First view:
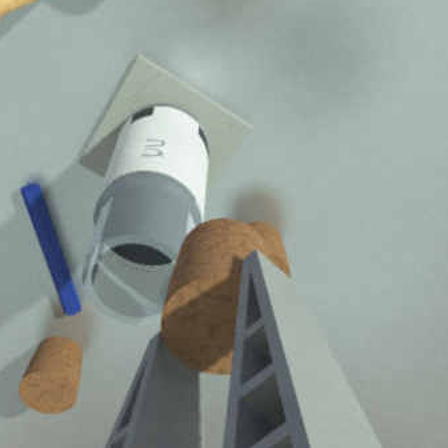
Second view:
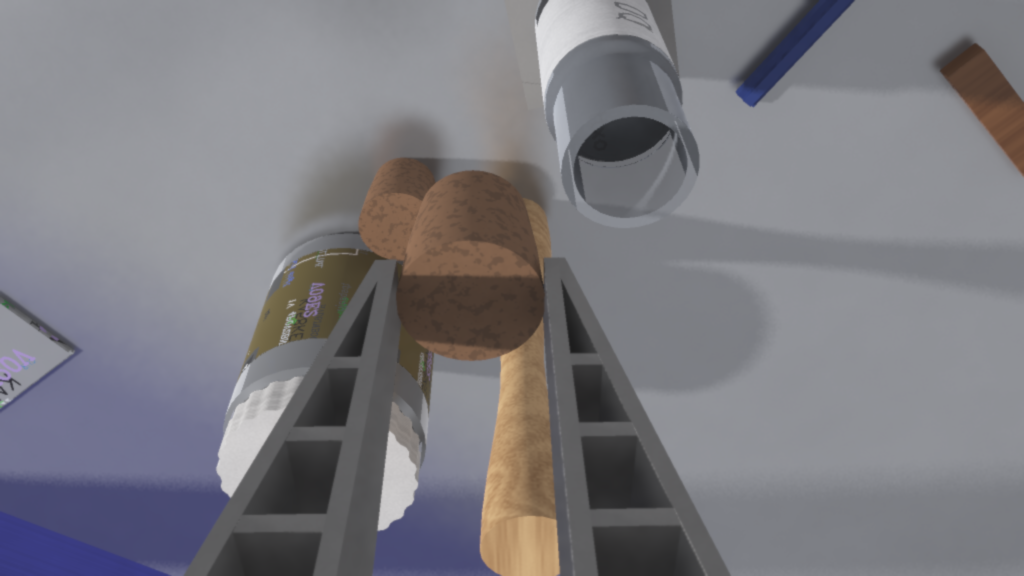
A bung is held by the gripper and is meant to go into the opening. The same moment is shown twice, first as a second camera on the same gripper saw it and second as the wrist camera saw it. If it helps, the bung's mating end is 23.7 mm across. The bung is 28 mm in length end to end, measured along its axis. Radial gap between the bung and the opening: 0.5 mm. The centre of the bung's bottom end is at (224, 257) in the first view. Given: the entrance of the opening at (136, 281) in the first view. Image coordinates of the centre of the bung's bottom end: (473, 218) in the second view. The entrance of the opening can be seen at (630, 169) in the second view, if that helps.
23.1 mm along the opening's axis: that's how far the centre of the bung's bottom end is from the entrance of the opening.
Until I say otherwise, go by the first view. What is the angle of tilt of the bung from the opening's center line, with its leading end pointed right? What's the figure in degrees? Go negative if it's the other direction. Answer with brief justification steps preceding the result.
Leading end at (224, 257)
20 mm back along its center line: (222, 306)
If it were straight, that would be at (222, 306)
The difference has a component of 0.0 px right
At about 4.7 px/mm, that's 0.0 / 4.7 = 0.0 mm
Its rear end leans asin(0.0 / 20) = 0° that way
Final answer: 0
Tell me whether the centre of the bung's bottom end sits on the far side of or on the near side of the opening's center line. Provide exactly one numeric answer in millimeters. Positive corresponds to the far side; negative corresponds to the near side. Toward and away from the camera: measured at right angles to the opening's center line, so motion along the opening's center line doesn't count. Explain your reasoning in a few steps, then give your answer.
The first view: leading end at (224, 257), opening at (136, 281)
The second view: leading end at (473, 218), opening at (630, 169)
Let g be the gap along the axis, d the offset away from the first view's camera, and s the offset to the right in the first view
s ≈ 21.3 mm
In the first view it looks -9.9 mm out along the axis: 0.56 g + 0.82 d - 0.08 s = -9.9
In the second view it looks 0.9 mm out along the axis: 0.49 g - 0.28 d - 0.83 s = 0.9
Solving: g = 23.2 mm, d = -25.8 mm
Final answer: -25.8
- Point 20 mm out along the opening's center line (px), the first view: (127, 324)
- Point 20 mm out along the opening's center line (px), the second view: (642, 217)
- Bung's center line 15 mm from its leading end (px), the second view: (472, 261)
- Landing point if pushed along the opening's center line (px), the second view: (475, 161)
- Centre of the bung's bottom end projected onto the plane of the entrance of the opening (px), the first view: (225, 210)
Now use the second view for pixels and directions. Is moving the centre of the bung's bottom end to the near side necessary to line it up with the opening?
No
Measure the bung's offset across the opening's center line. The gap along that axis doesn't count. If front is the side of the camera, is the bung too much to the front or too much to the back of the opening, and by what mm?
Too much to the front, 6.4 mm.
